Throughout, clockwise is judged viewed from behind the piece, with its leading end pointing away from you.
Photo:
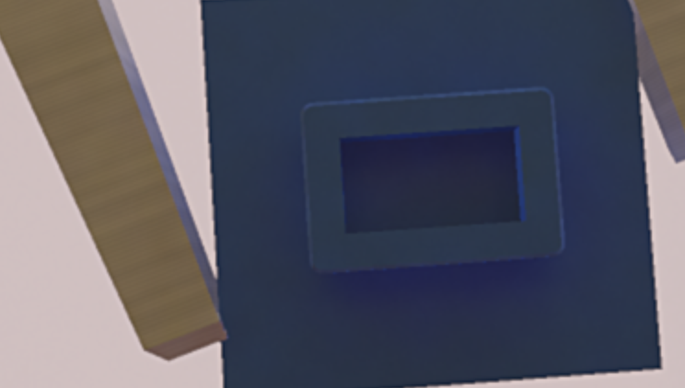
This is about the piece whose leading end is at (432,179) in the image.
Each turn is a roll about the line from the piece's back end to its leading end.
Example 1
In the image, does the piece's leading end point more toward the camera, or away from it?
Toward

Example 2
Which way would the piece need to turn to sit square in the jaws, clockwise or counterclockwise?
Clockwise

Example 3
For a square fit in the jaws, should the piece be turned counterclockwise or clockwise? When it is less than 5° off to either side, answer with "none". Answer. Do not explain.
Clockwise
